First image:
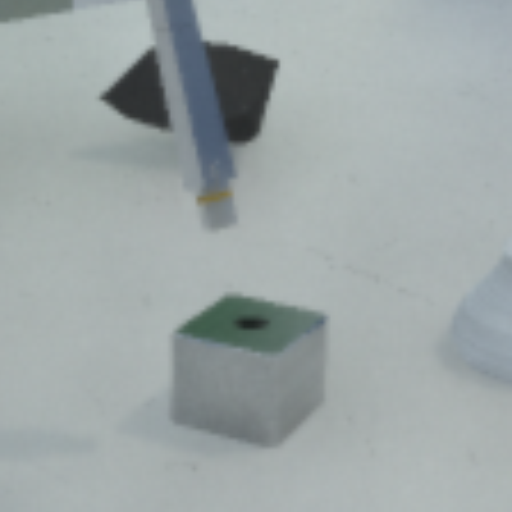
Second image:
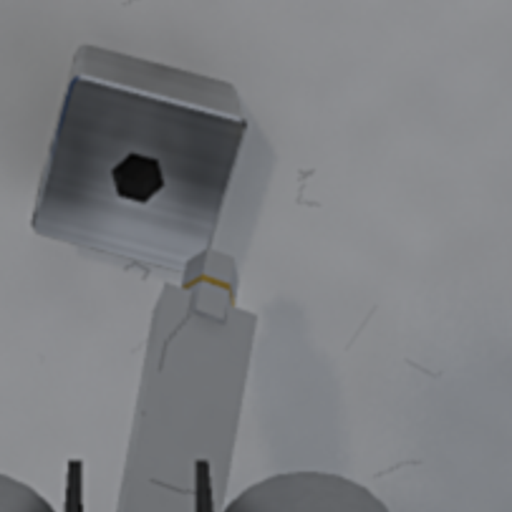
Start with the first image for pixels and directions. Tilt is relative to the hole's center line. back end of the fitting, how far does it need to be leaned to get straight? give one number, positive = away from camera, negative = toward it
-12.5°

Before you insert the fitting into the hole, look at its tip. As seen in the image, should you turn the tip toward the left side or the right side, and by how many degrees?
The left side, 13.4 degrees

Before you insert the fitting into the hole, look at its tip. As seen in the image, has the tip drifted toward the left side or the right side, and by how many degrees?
The right side, 13.4 degrees

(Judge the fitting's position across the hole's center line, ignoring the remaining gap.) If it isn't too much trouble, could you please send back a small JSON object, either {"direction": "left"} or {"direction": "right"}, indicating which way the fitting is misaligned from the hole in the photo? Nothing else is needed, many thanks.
{"direction": "left"}

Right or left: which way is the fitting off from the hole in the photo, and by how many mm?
Left, 4.9 mm

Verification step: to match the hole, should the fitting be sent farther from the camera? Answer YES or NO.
YES
